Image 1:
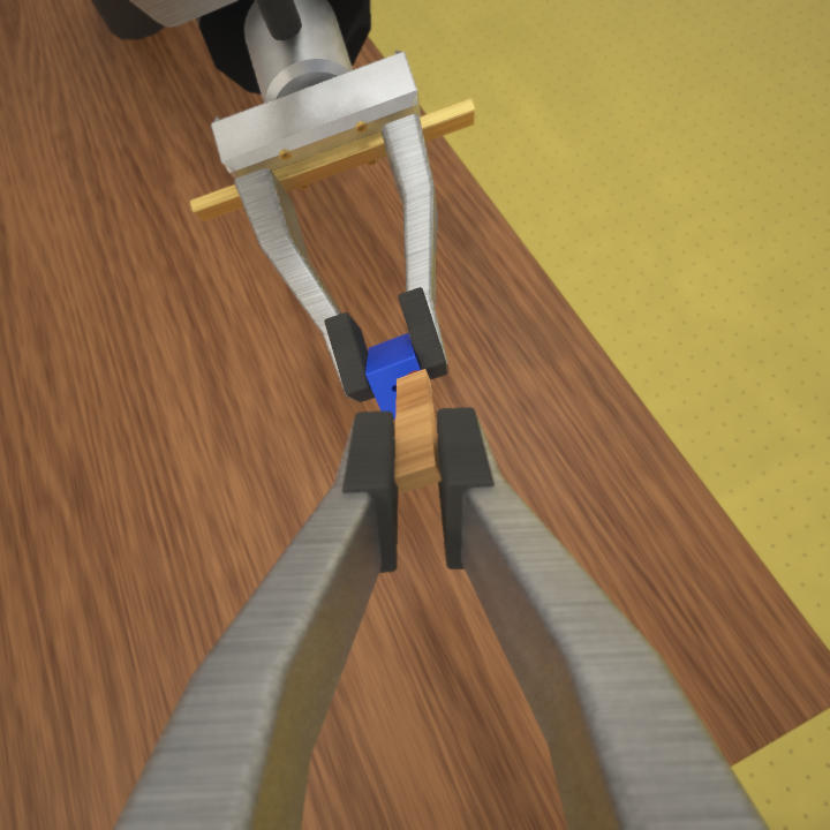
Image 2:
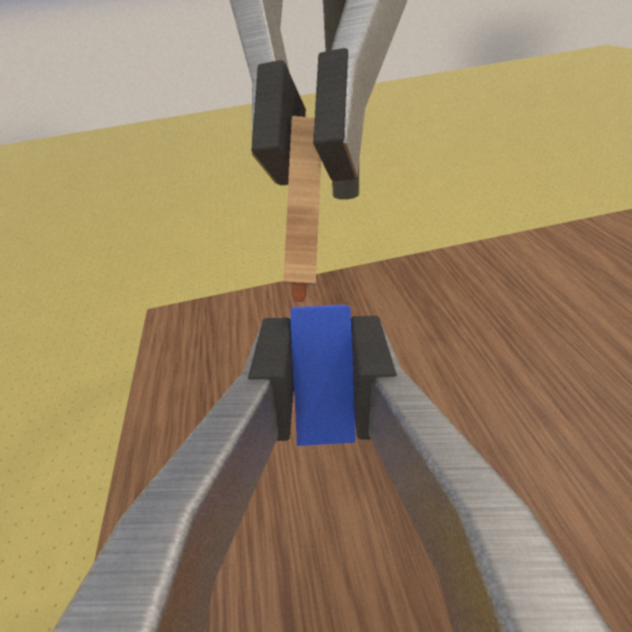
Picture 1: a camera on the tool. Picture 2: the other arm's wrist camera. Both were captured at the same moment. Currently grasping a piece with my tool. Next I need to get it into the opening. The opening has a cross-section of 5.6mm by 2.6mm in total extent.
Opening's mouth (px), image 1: [398, 387]
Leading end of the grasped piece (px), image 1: [413, 372]
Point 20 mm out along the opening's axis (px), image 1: [400, 404]
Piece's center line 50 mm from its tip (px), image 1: [416, 445]
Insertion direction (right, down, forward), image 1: [-0.07, -0.35, 0.93]
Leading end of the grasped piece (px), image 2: [298, 301]
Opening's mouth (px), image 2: [319, 306]
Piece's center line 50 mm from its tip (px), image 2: [305, 163]
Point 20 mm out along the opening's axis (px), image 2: [317, 250]
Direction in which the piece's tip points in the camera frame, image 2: [-0.05, 1.00, -0.08]
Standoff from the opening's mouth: 0.0022 m
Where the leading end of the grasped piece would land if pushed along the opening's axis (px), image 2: [298, 307]
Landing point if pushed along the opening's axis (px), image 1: [413, 371]

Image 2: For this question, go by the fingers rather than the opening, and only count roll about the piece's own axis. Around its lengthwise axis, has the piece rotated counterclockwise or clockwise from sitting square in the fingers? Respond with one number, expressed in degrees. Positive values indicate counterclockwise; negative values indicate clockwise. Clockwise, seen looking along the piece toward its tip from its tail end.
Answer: +19

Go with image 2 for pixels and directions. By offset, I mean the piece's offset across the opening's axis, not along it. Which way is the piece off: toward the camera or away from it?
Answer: Toward the camera, 4.0 mm.

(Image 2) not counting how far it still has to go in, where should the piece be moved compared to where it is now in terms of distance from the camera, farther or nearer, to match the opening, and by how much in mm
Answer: farther, 4.0 mm

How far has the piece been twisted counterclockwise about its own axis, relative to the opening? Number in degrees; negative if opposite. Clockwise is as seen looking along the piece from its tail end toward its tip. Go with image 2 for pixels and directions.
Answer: +1

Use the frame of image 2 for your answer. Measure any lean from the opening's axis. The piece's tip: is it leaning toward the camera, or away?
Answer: toward

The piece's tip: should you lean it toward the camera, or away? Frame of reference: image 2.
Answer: away
